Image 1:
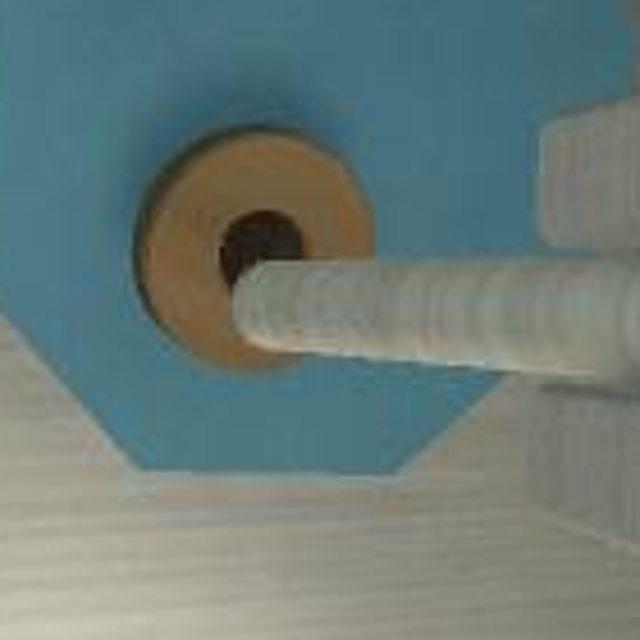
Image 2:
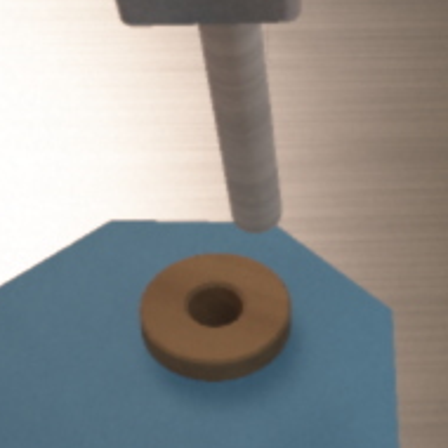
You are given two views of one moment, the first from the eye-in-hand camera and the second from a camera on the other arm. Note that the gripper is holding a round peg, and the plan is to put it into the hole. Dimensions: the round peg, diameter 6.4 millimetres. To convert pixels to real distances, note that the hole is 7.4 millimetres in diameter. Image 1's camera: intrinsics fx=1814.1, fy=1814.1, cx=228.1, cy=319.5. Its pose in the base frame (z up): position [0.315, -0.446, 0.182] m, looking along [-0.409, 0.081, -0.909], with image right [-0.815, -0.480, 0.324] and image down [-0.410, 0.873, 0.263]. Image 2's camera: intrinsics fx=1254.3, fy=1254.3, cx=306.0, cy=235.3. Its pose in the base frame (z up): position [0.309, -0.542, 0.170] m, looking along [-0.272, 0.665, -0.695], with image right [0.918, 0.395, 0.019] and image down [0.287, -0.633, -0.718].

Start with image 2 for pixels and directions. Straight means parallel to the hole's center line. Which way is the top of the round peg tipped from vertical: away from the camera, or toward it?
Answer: toward
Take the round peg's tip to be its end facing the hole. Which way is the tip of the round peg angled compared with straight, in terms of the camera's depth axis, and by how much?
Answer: Away from the camera, 13.8°
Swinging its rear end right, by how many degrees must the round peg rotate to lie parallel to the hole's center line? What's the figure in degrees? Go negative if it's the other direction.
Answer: +4.5
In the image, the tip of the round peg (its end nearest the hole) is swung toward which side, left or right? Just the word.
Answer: right
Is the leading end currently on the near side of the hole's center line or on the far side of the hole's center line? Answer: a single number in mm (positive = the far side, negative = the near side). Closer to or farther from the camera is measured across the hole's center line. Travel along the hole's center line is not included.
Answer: -0.5
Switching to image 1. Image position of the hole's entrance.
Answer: (264, 255)
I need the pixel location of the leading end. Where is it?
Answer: (272, 304)
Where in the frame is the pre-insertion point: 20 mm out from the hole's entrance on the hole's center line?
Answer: (359, 319)
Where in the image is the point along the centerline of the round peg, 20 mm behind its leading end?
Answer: (408, 309)
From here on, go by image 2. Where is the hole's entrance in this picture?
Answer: (215, 304)
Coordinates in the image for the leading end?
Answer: (256, 211)
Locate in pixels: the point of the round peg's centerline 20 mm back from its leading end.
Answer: (242, 113)
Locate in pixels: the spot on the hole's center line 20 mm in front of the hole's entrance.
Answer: (210, 193)
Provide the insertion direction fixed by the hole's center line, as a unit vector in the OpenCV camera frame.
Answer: [-0.02, 0.72, 0.70]
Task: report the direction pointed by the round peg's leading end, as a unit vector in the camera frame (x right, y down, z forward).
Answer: [0.04, 0.53, 0.85]
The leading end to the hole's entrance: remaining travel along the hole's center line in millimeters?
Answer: 17.2 mm
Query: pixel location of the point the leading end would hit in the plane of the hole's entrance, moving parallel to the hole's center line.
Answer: (257, 305)
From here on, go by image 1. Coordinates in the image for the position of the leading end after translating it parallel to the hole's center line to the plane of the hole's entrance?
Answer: (198, 250)
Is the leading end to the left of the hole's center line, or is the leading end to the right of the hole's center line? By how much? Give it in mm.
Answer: 5.6 mm left
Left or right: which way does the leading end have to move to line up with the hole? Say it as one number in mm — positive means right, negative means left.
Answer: +5.6
